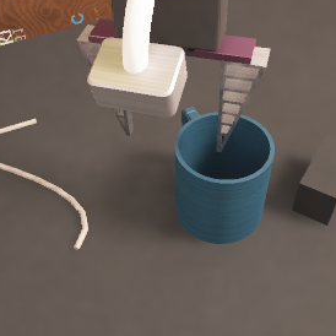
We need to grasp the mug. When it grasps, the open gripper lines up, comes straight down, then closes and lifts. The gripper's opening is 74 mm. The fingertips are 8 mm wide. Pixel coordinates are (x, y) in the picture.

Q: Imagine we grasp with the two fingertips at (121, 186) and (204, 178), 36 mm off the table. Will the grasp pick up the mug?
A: Yes.
